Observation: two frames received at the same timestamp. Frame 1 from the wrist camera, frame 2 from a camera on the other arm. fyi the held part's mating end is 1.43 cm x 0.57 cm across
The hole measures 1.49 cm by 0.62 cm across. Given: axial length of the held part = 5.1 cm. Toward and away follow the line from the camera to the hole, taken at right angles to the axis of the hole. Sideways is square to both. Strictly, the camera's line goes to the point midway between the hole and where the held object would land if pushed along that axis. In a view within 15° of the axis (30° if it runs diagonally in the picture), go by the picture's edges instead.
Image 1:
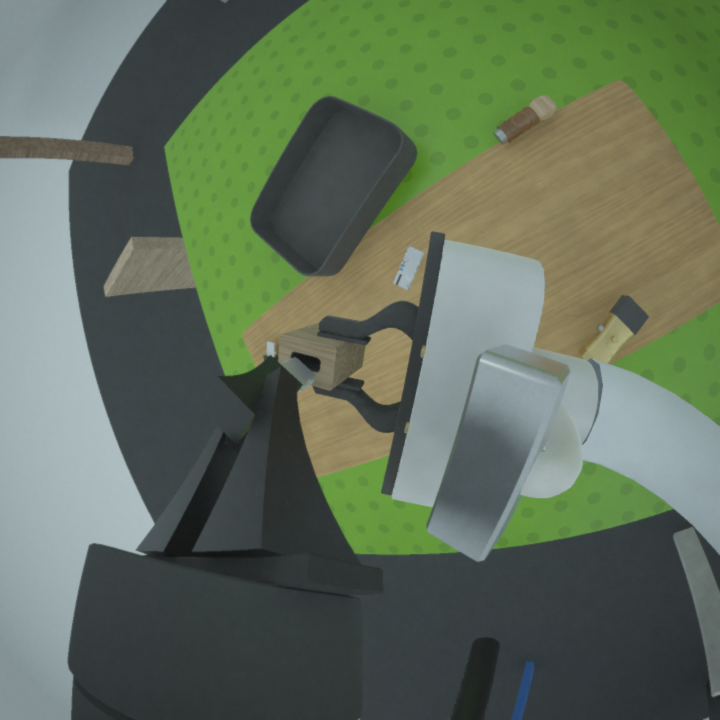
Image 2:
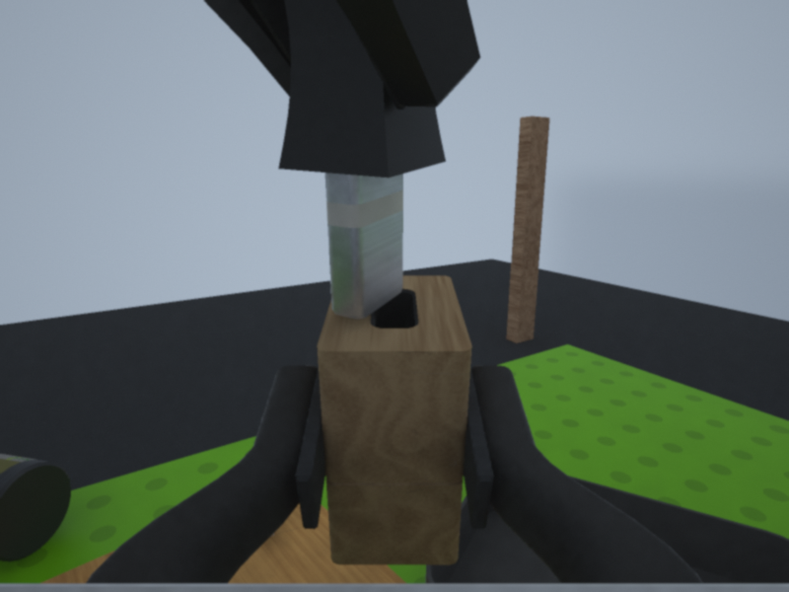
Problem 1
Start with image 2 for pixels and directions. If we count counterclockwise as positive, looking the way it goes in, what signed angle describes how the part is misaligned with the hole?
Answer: -27.9°

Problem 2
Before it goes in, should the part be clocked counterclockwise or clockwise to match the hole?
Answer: counterclockwise

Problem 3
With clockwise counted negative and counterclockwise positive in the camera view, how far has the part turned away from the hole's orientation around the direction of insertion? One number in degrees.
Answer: -27.9°

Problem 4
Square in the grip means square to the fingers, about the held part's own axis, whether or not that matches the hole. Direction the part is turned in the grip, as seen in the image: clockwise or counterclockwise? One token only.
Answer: counterclockwise

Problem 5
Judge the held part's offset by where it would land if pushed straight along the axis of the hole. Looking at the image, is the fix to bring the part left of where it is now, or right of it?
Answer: The fix is to bring it right.

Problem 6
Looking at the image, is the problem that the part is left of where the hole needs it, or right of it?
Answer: It's left of it.

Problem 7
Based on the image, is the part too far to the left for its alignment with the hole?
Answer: Yes
